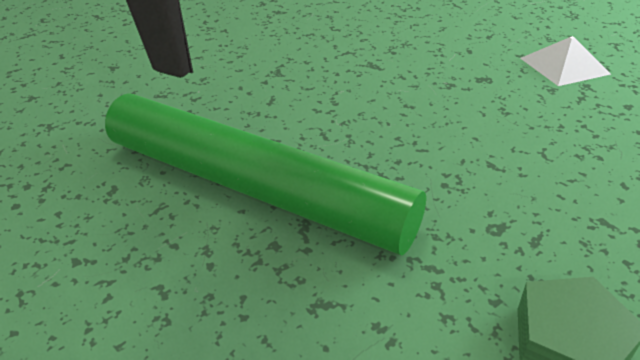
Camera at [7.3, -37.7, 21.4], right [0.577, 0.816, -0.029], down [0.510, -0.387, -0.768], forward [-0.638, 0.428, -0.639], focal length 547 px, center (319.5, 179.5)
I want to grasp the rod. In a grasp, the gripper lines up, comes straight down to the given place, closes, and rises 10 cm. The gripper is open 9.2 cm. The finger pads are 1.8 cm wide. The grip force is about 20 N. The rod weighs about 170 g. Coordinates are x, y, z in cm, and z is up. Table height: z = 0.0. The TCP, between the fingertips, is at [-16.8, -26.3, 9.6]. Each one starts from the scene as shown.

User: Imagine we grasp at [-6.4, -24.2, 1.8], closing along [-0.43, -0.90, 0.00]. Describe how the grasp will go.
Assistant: It slips out as the fingers close.

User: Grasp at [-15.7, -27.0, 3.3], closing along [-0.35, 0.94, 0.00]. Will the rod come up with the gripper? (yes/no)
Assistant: no

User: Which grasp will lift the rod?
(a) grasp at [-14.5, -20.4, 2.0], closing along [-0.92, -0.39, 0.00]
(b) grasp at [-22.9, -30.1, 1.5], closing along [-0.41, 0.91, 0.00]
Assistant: (b)

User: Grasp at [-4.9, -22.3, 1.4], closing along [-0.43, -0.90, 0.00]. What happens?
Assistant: A finger catches its edge, and pushes it aside.

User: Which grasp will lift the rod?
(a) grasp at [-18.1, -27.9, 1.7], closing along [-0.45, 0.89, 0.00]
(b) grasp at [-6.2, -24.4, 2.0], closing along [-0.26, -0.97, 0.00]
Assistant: (a)

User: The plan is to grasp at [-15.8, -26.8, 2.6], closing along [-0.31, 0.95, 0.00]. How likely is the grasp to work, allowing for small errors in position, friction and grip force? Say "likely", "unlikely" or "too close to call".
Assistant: too close to call

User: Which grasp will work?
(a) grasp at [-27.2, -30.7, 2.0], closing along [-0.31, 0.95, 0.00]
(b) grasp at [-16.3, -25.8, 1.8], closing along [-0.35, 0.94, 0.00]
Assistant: (b)
